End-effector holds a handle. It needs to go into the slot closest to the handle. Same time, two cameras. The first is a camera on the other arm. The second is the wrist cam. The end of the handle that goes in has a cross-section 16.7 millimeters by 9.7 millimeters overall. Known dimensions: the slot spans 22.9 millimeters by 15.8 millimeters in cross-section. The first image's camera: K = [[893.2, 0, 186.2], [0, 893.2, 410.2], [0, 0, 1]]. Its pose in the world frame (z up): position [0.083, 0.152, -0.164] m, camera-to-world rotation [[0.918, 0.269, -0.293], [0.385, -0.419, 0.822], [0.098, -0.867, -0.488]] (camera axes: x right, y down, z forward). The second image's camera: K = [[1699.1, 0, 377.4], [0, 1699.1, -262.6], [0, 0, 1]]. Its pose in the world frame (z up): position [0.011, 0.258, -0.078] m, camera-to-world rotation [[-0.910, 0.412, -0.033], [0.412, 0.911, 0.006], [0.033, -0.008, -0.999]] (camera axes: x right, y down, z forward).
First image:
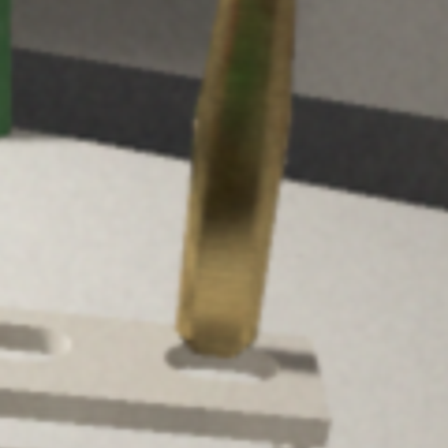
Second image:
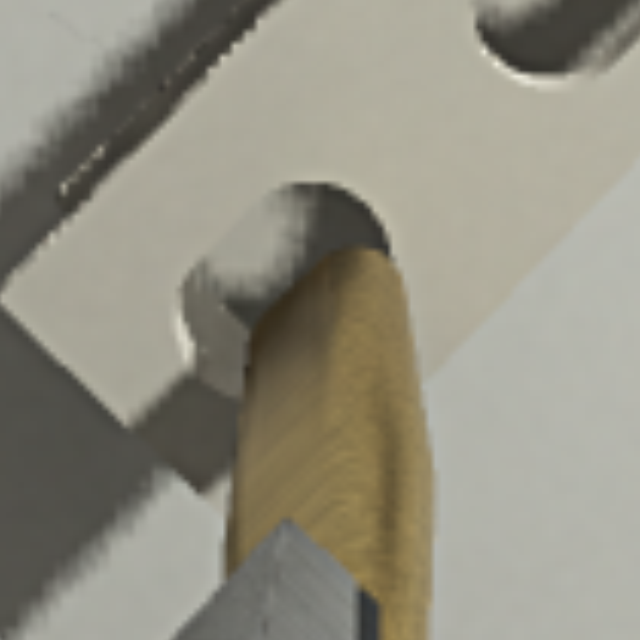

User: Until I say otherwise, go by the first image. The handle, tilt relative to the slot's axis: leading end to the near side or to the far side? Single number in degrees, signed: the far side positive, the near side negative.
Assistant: 0.0

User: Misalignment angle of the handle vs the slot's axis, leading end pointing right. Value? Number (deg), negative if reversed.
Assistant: 0.0

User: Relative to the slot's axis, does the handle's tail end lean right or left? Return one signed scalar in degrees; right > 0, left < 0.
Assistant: 0.0

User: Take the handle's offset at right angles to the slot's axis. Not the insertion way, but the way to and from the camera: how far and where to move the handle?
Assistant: 4.2 mm closer to the camera

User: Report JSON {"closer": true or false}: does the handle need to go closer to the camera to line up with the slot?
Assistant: {"closer": true}

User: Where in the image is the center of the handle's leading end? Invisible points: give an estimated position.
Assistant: (213, 350)

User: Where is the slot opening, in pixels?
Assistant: (221, 361)

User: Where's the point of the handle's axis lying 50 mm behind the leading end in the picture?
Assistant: (246, 91)

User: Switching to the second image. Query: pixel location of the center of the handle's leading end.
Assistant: (327, 310)

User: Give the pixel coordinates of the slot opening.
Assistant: (283, 291)

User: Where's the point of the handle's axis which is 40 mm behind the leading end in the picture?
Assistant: (328, 492)

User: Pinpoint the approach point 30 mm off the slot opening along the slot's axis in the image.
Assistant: (275, 413)

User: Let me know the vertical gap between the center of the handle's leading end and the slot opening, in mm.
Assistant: 0.1 mm

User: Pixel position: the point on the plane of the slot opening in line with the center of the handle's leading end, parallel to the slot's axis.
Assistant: (327, 309)

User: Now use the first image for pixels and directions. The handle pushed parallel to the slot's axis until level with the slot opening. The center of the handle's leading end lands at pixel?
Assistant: (213, 351)
